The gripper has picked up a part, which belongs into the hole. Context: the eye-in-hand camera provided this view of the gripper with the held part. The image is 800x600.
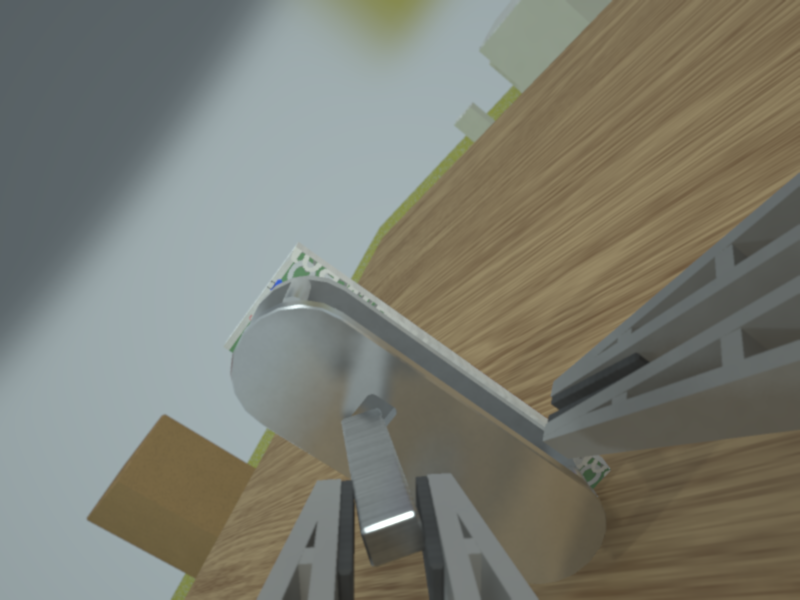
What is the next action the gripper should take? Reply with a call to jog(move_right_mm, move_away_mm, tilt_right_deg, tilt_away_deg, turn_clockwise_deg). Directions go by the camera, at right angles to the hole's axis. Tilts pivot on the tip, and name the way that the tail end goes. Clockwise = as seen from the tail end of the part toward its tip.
jog(1.6, -1.5, -6, 7, -37)
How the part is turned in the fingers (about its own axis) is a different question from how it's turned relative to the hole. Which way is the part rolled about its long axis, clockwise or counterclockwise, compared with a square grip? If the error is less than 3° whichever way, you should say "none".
Counterclockwise
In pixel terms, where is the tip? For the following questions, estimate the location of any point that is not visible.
[364, 426]
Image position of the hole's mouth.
[371, 418]
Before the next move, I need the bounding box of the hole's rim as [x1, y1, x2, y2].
[343, 391, 399, 444]
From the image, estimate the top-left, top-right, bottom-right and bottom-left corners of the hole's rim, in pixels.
[370, 391], [399, 410], [371, 444], [343, 425]
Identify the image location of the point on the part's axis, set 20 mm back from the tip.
[374, 465]
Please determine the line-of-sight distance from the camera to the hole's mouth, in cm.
13.6 cm
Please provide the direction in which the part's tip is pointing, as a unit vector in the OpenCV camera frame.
[-0.16, -0.16, 0.97]
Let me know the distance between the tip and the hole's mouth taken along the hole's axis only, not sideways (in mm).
0.9
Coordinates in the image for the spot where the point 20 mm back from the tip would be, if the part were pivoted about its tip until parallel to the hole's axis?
[364, 477]
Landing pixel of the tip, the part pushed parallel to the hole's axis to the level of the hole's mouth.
[364, 424]
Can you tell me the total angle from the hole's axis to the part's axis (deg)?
9
